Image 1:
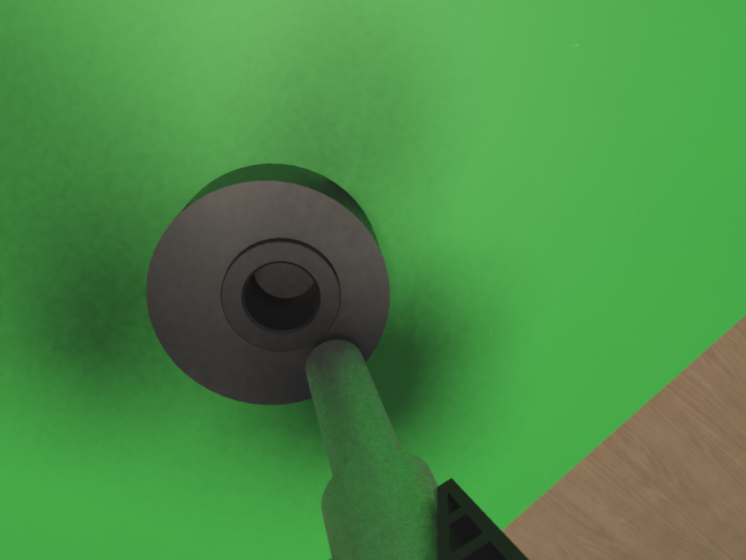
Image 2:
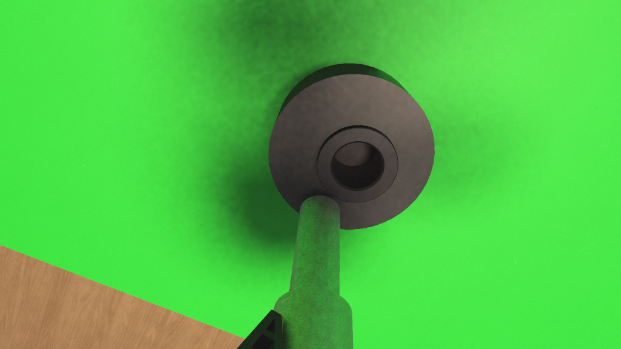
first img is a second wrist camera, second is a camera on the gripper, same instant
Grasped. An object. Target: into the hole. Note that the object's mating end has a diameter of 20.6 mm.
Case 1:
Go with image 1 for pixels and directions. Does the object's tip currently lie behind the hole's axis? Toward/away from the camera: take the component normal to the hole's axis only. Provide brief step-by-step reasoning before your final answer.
Image 1: tip at (334, 365), hole at (281, 298)
Image 2: tip at (320, 211), hole at (357, 166)
Let g be the gap along the axis, d the offset away from image 1's camera, and s the offset to the right in image 1
s ≈ 18.8 mm
In image 1 it looks 20.9 mm out along the axis: 0.37 g + 0.92 d - 0.11 s = 20.9
In image 2 it looks -23.5 mm across the axis (right is positive): -1.0 d = -23.5
Solving: g = 3.6 mm, d = 23.5 mm
Answer: Yes
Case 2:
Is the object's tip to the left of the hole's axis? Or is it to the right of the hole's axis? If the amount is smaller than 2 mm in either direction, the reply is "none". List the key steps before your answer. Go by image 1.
Tip at (334, 365), hole at (281, 298)
Gap along the axis ≈ 3.4 mm
Pushed straight in, it lands at (334, 360)
Its miss has a component of 54.1 px to the right
Scale that way ≈ 2.88 px/mm
Offset = 54.1 / 2.88 = 18.8 mm
Answer: Right
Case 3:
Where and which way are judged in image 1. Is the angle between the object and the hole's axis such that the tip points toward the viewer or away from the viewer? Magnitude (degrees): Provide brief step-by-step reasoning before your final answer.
Tip at (334, 365)
50 mm back along its center line: (366, 459)
If it were straight, that would be at (339, 449)
The difference has a component of 11.3 px away from the viewer
At about 3.03 px/mm, that's 11.3 / 3.03 = 3.7 mm
Its tail end leans asin(3.7 / 50) = 4° that way, so its tip points toward the viewer
Answer: 4 deg toward
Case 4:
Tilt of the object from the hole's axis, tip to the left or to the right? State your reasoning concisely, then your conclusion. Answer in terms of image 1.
Tip at (334, 365)
50 mm back along its center line: (366, 459)
If it were straight, that would be at (339, 449)
The difference has a component of 27.1 px to the right
At about 3.57 px/mm, that's 27.1 / 3.57 = 7.6 mm
Its tail end leans asin(7.6 / 50) = 9° that way, so its tip points to the left
Answer: Left
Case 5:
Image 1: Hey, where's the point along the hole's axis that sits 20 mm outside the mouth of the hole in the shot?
(278, 322)
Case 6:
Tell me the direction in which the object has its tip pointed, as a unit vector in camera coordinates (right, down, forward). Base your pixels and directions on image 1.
[-0.25, -0.41, 0.88]
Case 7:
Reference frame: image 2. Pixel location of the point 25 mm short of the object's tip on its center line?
(317, 244)
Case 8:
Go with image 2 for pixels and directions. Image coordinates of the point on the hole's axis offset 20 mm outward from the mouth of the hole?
(360, 183)
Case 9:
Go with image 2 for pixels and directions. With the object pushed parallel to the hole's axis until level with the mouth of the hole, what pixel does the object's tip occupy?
(320, 208)
